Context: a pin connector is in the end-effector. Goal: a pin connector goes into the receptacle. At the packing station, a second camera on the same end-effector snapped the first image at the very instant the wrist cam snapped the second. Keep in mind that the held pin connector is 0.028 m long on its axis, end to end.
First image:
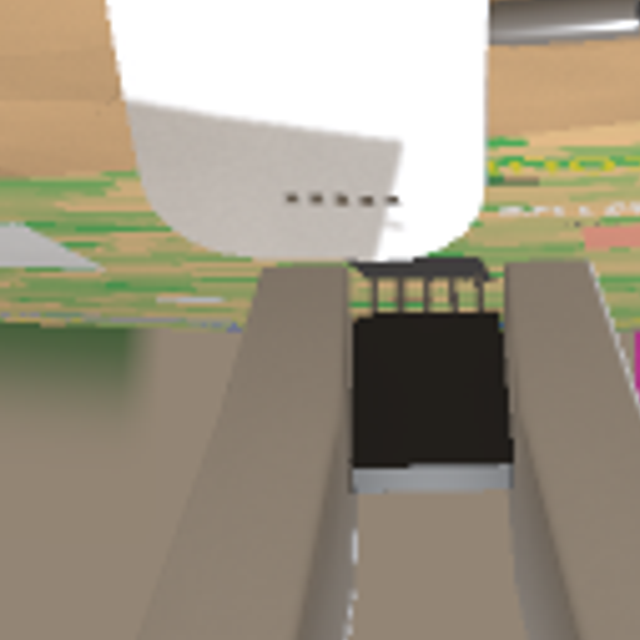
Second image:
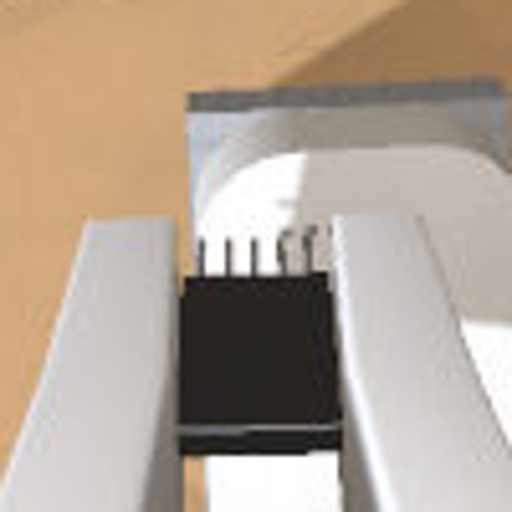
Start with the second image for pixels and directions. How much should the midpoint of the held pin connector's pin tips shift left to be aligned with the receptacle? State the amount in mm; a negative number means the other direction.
-8
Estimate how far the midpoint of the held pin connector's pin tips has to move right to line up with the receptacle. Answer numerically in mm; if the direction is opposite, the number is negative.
8
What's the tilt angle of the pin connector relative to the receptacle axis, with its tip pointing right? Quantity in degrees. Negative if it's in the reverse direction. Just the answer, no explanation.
5
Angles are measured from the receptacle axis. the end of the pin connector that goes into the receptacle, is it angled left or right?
right
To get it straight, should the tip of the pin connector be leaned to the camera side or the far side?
Lean it 11° to the far side.
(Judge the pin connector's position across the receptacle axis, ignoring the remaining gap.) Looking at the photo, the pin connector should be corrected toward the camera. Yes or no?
No
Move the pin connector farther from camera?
Yes
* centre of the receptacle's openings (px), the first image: (341, 200)
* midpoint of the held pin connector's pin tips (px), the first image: (426, 280)
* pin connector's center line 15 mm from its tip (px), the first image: (429, 378)
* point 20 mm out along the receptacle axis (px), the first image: (326, 354)
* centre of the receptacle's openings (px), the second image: (335, 231)
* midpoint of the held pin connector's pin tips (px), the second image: (254, 240)
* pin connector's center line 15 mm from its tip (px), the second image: (257, 341)
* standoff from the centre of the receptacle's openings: 8 mm
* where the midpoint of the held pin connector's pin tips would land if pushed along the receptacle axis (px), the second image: (249, 208)
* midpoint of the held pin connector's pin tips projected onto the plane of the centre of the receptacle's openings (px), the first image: (429, 223)
